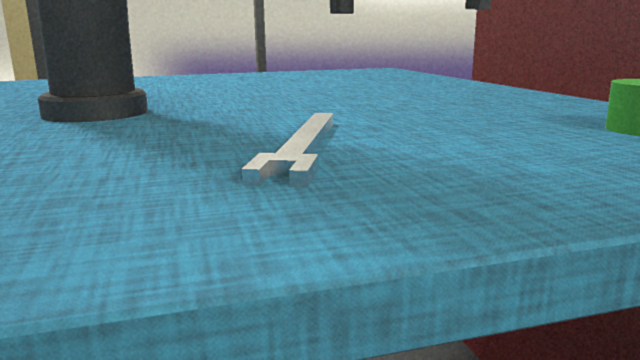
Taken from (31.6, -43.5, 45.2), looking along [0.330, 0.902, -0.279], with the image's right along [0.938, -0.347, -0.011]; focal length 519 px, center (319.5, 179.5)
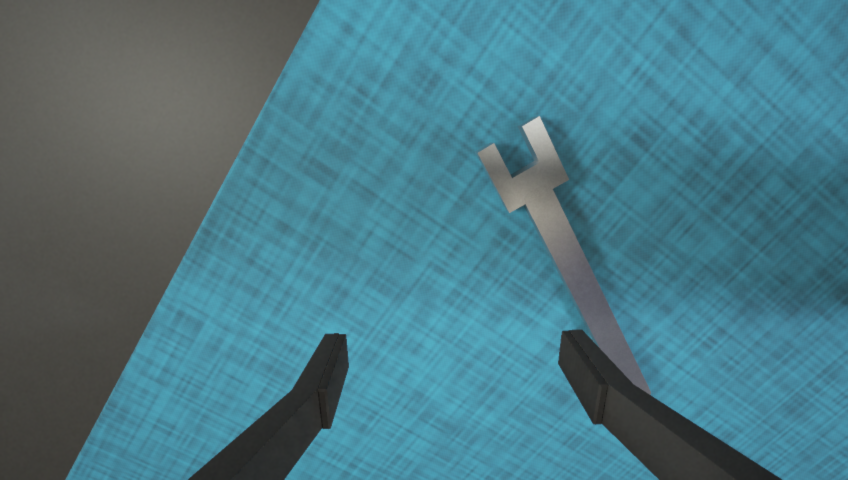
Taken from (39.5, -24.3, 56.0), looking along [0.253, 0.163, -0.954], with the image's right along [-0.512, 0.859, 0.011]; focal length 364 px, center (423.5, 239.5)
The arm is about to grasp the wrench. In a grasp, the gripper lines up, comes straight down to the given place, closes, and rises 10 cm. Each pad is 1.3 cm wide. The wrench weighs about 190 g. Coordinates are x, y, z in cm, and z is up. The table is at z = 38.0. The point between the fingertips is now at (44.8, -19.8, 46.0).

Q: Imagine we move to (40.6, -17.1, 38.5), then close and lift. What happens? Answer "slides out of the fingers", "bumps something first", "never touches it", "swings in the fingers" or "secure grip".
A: secure grip

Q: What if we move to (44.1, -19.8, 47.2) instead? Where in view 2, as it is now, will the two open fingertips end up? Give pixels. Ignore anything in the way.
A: (351, 357) and (590, 354)

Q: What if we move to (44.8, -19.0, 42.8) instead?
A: (380, 313) and (546, 311)
